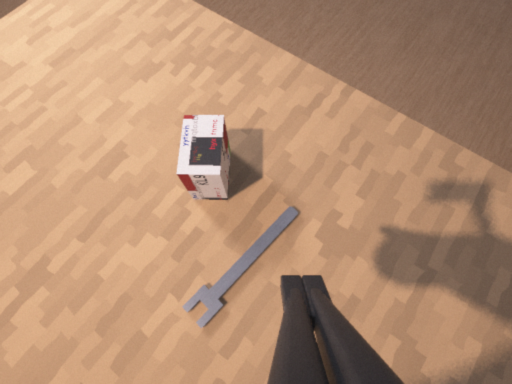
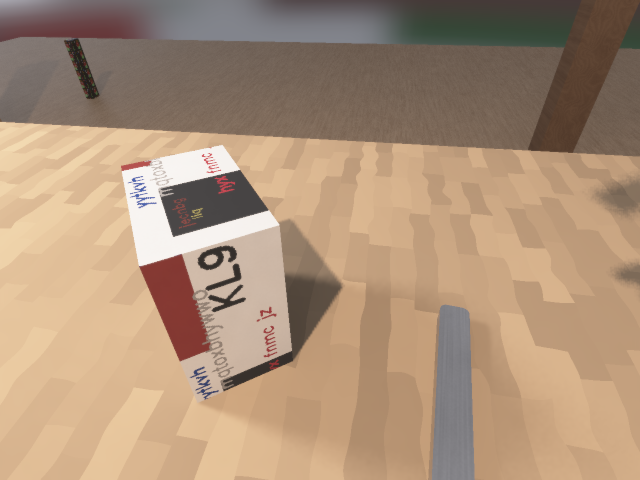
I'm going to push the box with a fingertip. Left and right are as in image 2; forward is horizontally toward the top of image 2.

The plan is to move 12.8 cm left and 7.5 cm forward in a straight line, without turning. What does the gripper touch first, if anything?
Nothing
